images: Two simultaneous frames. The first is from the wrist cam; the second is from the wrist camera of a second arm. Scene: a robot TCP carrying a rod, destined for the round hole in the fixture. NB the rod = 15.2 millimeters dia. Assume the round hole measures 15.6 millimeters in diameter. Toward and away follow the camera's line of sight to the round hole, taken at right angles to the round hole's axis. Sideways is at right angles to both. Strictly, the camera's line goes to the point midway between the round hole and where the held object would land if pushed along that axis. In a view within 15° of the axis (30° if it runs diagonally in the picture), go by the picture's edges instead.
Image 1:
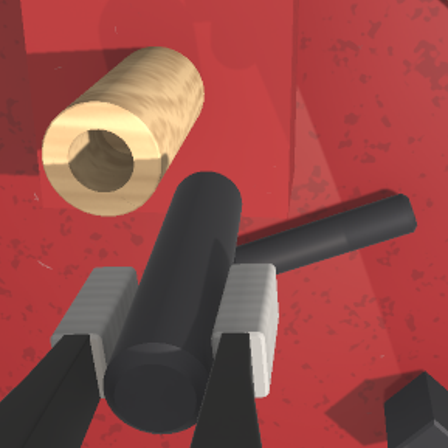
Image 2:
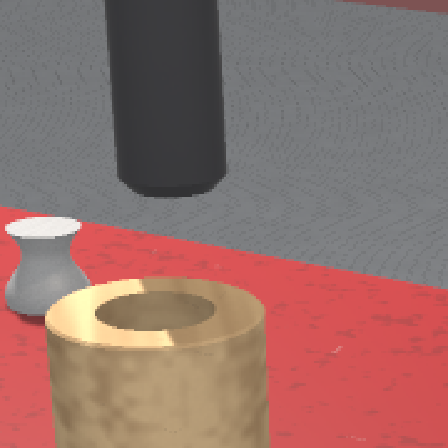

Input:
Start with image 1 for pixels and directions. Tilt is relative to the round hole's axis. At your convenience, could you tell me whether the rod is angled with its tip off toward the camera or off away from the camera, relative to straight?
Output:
Away

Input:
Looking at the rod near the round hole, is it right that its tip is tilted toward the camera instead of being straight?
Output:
No

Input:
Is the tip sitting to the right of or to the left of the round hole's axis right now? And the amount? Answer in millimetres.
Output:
right, 25 mm

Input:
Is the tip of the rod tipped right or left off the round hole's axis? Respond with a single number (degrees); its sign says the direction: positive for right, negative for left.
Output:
-2

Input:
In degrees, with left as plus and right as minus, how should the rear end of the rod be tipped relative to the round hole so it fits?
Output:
+2°
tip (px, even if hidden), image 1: [208, 200]
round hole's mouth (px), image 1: [100, 161]
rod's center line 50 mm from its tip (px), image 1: [176, 318]
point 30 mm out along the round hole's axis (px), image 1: [56, 213]
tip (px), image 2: [173, 188]
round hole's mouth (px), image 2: [155, 310]
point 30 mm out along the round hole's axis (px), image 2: [140, 76]
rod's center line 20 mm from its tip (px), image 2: [163, 40]
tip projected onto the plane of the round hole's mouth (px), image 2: [177, 247]
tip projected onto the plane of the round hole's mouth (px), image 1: [214, 185]
